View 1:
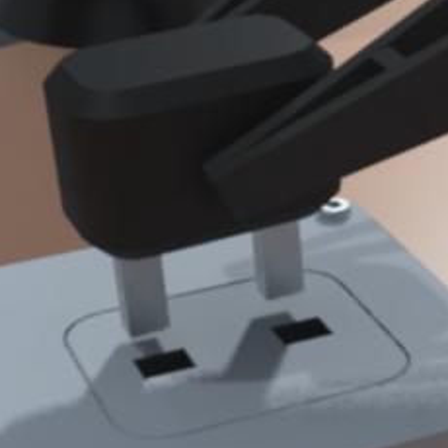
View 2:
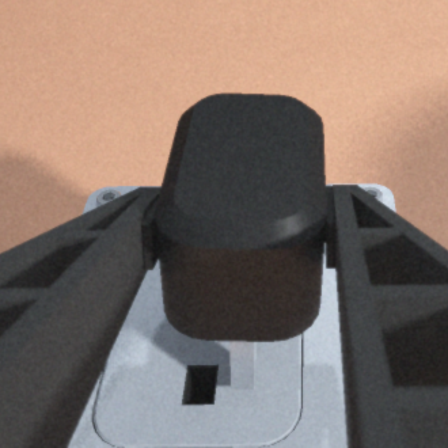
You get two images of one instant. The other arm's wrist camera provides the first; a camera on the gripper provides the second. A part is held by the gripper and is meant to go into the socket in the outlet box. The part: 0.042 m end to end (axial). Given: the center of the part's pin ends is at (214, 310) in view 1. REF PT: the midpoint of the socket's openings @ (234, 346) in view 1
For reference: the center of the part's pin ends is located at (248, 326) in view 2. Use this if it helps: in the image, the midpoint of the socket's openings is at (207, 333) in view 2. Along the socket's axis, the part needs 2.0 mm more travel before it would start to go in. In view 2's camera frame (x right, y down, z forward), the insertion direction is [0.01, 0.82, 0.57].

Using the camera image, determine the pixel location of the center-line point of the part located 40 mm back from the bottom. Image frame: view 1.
(187, 62)

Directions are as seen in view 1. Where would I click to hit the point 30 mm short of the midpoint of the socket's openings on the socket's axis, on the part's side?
(227, 163)

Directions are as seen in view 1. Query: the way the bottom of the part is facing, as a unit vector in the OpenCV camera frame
[0.07, 0.89, 0.46]

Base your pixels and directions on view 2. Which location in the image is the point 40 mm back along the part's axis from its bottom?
(246, 157)

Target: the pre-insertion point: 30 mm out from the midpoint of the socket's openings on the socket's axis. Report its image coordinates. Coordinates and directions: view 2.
(191, 219)

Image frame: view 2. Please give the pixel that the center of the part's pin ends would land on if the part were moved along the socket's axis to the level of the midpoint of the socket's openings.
(248, 333)

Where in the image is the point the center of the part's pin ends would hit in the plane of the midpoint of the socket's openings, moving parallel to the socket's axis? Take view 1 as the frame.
(215, 321)

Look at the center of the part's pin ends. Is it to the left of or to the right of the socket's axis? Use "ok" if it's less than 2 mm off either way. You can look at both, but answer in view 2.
right

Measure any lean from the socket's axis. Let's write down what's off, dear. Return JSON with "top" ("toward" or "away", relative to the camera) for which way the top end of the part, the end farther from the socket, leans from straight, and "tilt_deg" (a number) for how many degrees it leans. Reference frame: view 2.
{"top": "away", "tilt_deg": 2}

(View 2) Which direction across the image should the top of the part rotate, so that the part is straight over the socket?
Left

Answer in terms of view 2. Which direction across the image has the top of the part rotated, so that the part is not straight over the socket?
Right

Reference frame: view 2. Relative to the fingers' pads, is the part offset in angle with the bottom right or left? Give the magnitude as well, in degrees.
left, 3°

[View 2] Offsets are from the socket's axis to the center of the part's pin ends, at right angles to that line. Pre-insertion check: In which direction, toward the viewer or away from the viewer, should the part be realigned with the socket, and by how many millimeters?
Away from the viewer, 1.4 mm

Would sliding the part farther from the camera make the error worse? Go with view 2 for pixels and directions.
No

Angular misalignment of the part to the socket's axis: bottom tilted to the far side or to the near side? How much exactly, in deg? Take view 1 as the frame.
near side, 2°

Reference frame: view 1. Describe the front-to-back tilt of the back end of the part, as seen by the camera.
Leaning away from the camera
